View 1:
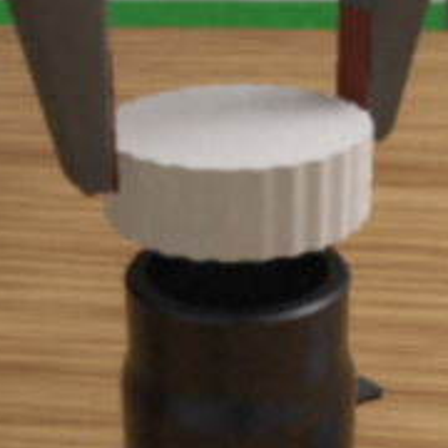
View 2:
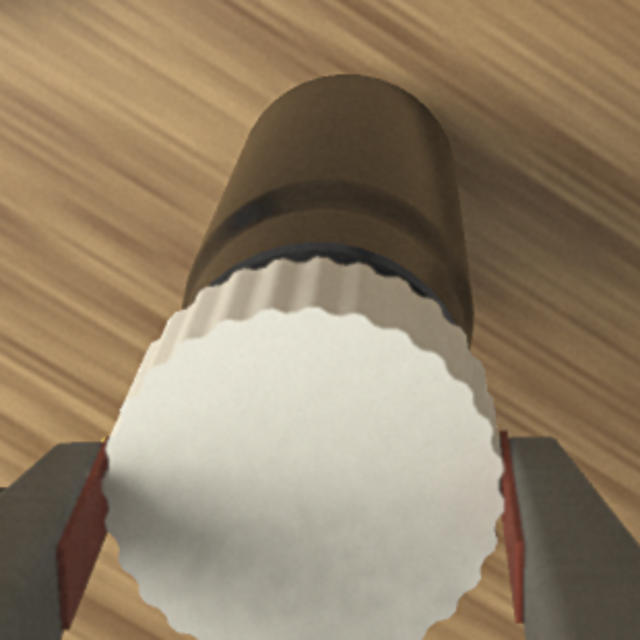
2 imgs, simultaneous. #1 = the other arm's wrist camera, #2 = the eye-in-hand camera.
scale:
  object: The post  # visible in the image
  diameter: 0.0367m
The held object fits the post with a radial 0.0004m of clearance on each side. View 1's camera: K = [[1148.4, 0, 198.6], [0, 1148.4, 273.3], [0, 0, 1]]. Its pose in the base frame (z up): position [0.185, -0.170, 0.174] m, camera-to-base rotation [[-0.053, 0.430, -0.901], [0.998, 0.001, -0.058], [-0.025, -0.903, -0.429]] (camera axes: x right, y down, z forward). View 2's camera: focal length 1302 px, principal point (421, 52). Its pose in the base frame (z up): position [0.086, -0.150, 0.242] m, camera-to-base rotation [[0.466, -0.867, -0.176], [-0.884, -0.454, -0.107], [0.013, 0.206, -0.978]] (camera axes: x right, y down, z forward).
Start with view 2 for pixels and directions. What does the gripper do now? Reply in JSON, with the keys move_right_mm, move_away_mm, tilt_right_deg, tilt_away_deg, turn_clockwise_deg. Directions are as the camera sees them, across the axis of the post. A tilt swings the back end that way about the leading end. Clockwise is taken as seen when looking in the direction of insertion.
{"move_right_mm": 0.0, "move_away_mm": 0.0, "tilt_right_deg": 0, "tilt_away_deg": 0, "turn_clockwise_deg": 0}
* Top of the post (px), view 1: (236, 267)
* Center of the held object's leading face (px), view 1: (236, 206)
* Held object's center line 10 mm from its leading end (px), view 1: (235, 145)
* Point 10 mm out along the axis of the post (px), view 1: (236, 209)
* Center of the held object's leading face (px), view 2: (312, 430)
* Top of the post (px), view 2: (318, 387)
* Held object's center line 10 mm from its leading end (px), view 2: (306, 476)
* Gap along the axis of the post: 10.6 mm
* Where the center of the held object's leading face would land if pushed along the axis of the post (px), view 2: (318, 387)
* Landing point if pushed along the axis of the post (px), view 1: (236, 267)
